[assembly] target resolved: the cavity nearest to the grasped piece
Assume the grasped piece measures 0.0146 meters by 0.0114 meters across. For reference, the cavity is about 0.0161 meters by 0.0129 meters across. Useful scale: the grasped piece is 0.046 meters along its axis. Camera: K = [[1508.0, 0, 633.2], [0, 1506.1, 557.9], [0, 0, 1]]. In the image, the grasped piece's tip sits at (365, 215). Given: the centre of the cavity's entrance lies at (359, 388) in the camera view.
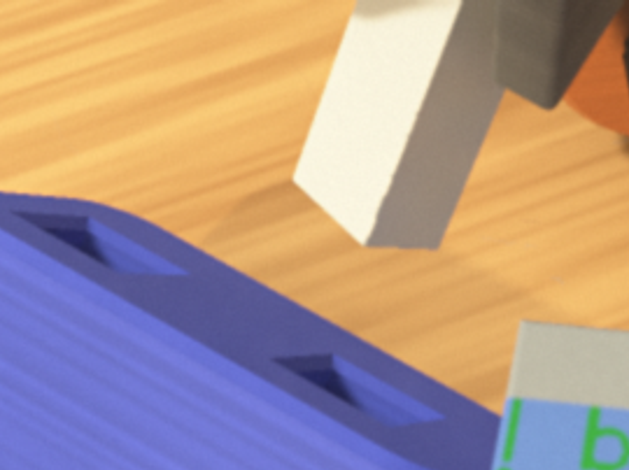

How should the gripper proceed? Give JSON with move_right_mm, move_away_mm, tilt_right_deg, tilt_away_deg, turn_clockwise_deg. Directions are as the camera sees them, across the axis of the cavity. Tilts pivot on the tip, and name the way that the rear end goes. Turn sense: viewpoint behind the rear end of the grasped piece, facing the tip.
{"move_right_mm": 6.9, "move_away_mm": 12.3, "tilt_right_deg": 0, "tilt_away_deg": 12, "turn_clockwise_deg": -17}
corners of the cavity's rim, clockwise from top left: (283, 362), (336, 359), (433, 413), (385, 420)
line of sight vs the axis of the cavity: 74 deg
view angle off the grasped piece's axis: 69 deg
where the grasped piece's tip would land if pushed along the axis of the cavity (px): (297, 393)
